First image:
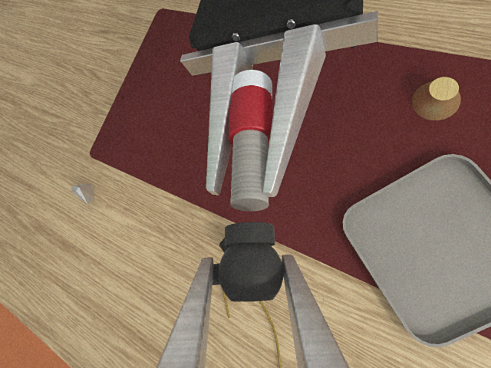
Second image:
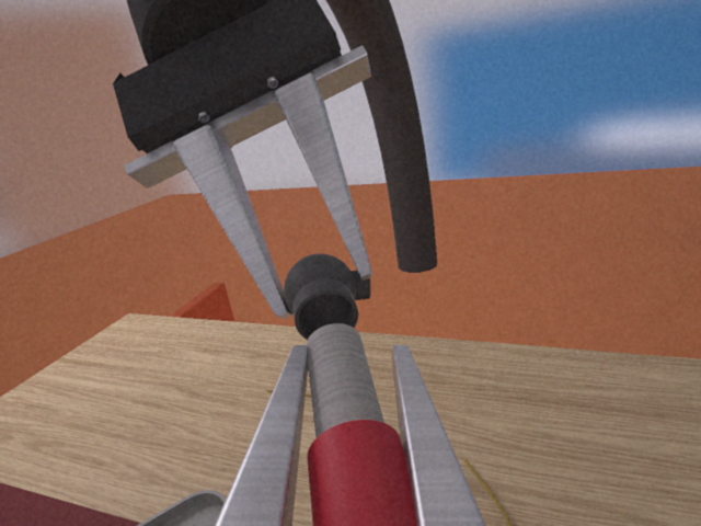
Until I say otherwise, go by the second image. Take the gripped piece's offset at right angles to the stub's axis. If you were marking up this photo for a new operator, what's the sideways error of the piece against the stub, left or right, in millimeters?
Left, 0.6 mm
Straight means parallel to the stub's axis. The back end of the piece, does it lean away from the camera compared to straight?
Yes
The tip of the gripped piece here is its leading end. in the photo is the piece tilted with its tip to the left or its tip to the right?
right
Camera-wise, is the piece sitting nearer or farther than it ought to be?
nearer
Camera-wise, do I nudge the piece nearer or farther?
farther
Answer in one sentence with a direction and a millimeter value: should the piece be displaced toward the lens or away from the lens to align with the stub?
It should be displaced 2.0 mm away from the lens.
